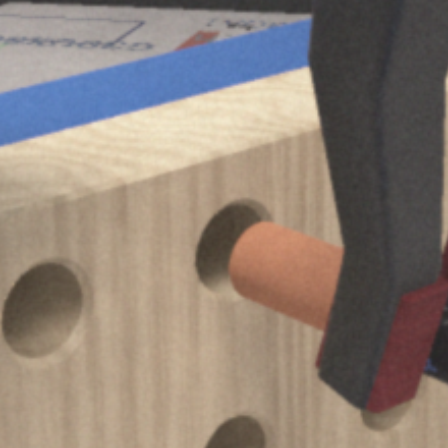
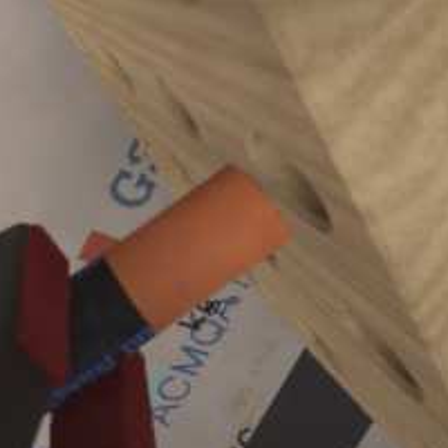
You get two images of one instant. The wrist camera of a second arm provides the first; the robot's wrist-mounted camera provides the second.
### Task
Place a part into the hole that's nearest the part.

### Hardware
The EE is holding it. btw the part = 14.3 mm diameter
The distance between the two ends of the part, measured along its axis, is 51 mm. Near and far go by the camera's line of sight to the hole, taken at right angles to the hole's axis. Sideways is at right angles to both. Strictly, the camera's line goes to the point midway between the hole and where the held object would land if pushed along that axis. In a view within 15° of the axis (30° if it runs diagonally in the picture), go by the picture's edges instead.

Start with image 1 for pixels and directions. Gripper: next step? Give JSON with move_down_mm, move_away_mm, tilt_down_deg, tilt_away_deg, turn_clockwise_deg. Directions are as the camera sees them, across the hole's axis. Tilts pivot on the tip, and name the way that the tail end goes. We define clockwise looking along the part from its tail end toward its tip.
{"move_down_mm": 0.0, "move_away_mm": -0.8, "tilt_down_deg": 0, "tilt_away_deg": 0, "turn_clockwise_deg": 0}
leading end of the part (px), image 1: (257, 259)
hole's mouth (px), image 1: (236, 251)
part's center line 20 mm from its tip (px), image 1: (343, 293)
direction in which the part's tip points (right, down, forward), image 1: [-0.52, -0.21, 0.83]
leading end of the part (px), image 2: (259, 200)
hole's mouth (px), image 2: (283, 180)
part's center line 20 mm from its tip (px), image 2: (154, 275)
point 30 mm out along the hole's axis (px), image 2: (124, 293)
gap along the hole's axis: 4.7 mm
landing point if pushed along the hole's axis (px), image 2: (283, 182)
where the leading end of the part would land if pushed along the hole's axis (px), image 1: (238, 252)
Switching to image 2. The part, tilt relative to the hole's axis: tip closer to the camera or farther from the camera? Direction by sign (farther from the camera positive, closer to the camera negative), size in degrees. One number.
0
